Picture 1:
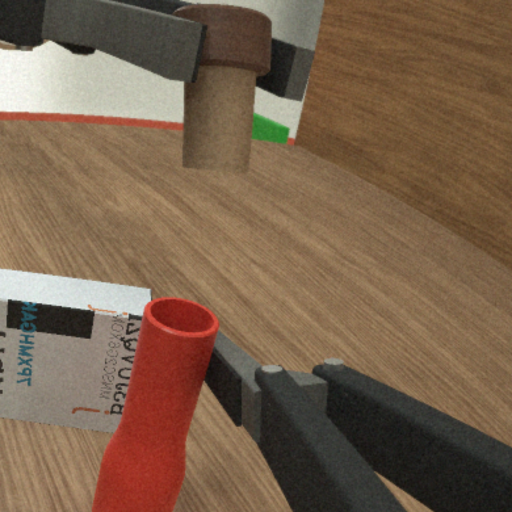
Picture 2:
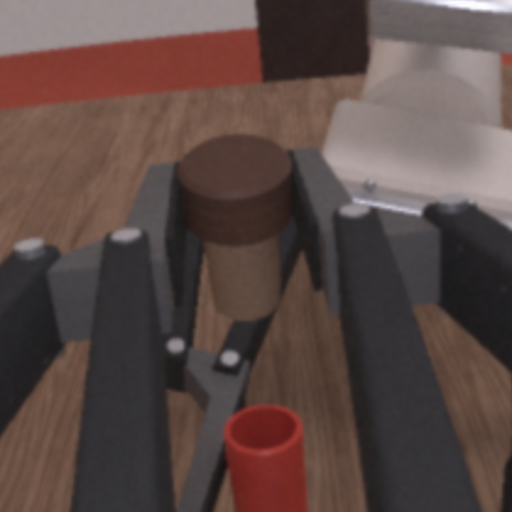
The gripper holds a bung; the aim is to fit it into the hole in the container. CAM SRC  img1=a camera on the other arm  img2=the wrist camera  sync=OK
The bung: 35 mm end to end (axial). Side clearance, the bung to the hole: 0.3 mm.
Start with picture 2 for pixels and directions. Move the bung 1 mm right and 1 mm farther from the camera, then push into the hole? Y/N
No. Tilt the bung's top 13 degrees farther from the camera, pivoting on its tip. Then make that move, and guide it straight in.
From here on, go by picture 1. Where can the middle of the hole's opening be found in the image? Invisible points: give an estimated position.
(182, 315)
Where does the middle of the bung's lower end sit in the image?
(215, 169)
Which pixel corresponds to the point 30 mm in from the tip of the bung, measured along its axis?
(221, 35)
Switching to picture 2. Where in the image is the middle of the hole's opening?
(262, 428)
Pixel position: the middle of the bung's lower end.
(246, 296)
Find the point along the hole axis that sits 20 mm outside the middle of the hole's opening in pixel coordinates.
(255, 359)
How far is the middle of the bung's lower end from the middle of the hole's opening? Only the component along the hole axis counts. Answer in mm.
37 mm
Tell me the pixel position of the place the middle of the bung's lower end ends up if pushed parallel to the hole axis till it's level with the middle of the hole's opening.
(260, 429)
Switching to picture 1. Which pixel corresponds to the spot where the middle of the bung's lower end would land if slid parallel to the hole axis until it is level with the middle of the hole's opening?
(182, 313)
